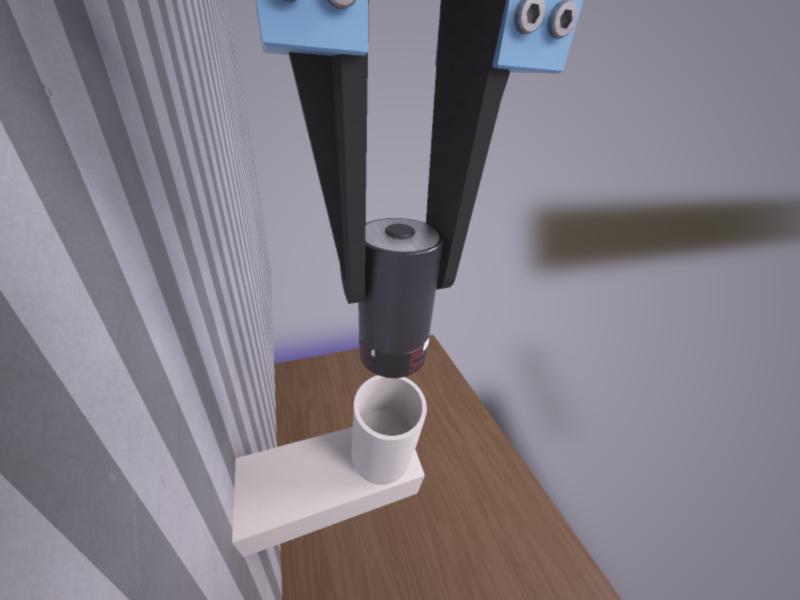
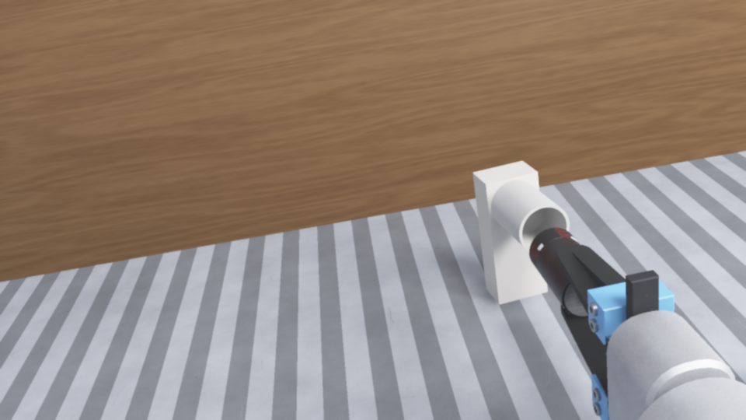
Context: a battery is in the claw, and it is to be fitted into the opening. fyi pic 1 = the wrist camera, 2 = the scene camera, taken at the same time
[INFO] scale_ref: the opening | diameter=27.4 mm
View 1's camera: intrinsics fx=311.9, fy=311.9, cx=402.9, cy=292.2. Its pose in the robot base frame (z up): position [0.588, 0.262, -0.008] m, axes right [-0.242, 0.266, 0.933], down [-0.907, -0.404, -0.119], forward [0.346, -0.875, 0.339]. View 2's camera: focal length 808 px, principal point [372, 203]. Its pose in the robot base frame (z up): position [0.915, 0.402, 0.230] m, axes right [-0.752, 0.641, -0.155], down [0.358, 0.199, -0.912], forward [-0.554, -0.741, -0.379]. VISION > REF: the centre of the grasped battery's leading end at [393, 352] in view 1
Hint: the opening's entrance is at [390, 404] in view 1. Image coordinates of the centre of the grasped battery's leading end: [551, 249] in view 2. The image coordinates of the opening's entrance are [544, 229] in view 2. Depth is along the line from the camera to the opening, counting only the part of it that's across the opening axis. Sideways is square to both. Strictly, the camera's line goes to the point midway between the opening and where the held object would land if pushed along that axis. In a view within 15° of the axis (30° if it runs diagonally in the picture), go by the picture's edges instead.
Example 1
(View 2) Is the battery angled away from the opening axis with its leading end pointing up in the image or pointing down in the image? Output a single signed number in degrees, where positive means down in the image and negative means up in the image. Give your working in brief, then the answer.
Leading end at [551, 249]
10 mm back along its center line: [558, 257]
If it were straight, that would be at [560, 256]
The difference has a component of 1.9 px down in the image
At about 1.9 px/mm, that's 1.9 / 1.9 = 1.0 mm
Its rear end leans asin(1.0 / 10) = 6° that way, so its leading end points up in the image
Final answer: -6
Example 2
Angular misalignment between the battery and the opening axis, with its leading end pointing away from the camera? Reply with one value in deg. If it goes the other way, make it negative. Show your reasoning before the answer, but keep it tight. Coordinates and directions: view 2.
If it were straight, the battery would be seen about 35° from end-on
It's seen about 34° from end-on
Its rear end leans 35 - 34 = 1° towards the camera, so its leading end points away from the camera
Final answer: 1
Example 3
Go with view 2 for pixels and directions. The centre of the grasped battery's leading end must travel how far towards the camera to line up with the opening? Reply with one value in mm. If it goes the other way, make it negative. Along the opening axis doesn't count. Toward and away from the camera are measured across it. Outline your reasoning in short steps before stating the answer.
View 2: leading end at [551, 249], opening at [544, 229]
View 1: leading end at [393, 352], opening at [390, 404]
Let g be the gap along the axis, d the offset away from view 2's camera, and s the offset downward in view 2
s ≈ 5.2 mm
In view 2 it looks 9.8 mm out along the axis: 0.55 g + 0.83 d - 0.01 s = 9.8
In view 1 it looks 18.7 mm out along the axis: 0.53 g - 0.77 d + 0.35 s = 18.7
Solving: g = 25.0 mm, d = -4.7 mm
Final answer: -4.7
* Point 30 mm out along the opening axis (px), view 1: [399, 358]
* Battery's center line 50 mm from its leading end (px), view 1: [400, 233]
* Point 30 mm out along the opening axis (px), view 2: [568, 250]
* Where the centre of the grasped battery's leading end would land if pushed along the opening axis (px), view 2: [533, 231]
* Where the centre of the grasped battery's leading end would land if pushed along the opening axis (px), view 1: [387, 389]
